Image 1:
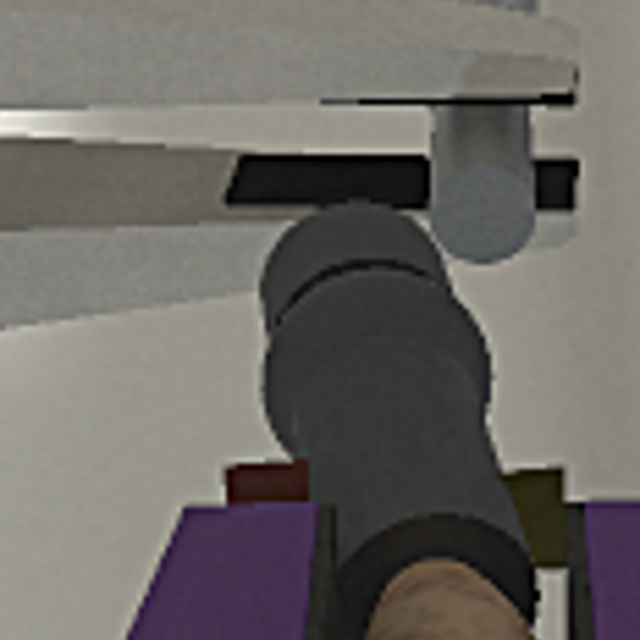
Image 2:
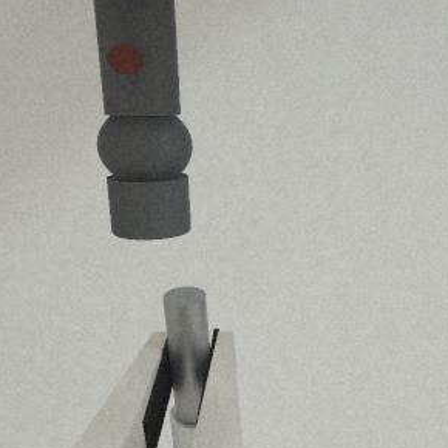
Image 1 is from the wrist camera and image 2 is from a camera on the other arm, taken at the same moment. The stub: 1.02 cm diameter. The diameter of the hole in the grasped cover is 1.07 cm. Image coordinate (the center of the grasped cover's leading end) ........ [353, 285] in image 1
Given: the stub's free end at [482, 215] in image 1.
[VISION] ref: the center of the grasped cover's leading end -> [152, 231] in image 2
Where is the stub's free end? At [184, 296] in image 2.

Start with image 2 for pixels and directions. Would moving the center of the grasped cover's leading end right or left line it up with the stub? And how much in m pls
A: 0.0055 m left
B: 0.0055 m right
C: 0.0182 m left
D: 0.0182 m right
B
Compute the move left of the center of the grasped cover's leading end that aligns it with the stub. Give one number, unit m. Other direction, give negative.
-0.0055
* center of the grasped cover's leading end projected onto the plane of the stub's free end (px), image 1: [363, 186]
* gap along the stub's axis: 0.0208 m
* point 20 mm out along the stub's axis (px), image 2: [176, 216]
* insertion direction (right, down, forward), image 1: [-0.01, -0.40, 0.92]
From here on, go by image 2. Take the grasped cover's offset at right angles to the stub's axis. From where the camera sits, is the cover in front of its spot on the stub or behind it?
in front
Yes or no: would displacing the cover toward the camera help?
No
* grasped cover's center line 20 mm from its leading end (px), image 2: [144, 130]
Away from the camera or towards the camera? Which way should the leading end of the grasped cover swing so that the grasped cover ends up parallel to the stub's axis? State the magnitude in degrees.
9° away
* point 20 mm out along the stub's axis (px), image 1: [483, 313]
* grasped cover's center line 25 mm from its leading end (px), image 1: [389, 431]
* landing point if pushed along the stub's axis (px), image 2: [162, 319]
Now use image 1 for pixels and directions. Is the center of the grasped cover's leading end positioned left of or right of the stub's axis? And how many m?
0.0113 m left
